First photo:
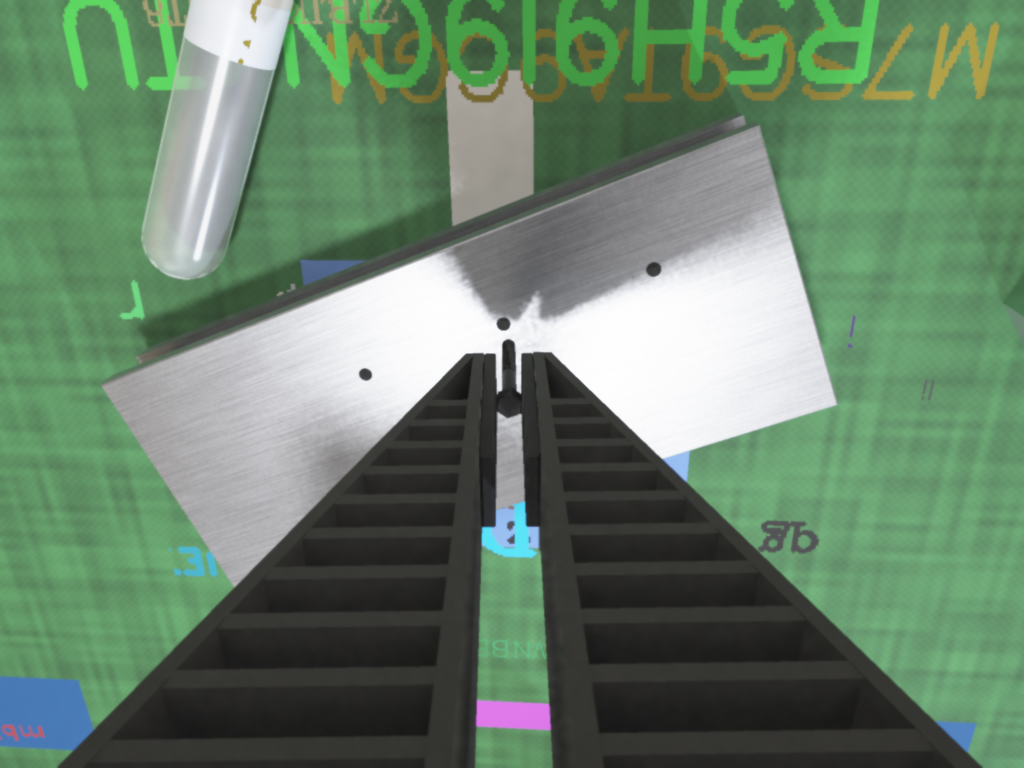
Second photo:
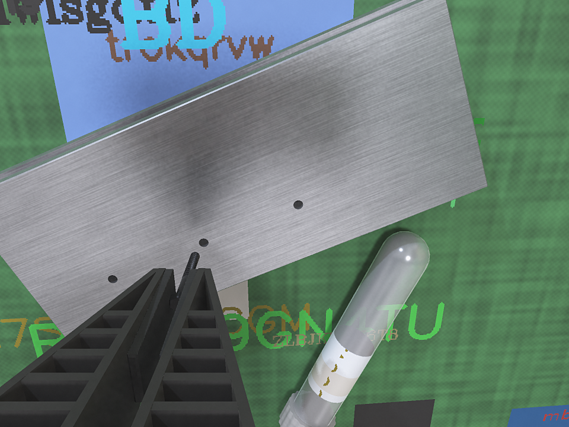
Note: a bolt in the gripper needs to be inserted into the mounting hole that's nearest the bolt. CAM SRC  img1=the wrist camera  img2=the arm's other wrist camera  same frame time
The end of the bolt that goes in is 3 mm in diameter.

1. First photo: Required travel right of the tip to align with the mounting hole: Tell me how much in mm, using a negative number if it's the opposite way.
-2

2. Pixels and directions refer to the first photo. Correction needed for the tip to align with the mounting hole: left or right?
Left

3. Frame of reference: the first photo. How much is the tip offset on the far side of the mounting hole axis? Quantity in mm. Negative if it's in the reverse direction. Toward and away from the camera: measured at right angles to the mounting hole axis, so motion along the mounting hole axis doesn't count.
0
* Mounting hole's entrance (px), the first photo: (503, 324)
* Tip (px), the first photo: (508, 345)
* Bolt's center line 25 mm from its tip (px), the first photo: (509, 399)
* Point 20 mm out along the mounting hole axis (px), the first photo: (495, 359)
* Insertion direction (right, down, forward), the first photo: [0.08, -0.41, 0.91]
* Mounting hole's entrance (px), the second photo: (203, 242)
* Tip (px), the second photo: (195, 255)
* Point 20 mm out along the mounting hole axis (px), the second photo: (199, 274)
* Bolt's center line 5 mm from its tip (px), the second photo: (192, 263)
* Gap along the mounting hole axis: 10 mm
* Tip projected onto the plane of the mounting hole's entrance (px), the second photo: (197, 240)
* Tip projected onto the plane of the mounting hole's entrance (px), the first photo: (512, 328)

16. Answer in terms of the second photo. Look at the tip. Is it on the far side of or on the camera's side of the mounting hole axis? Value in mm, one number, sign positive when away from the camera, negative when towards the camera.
0
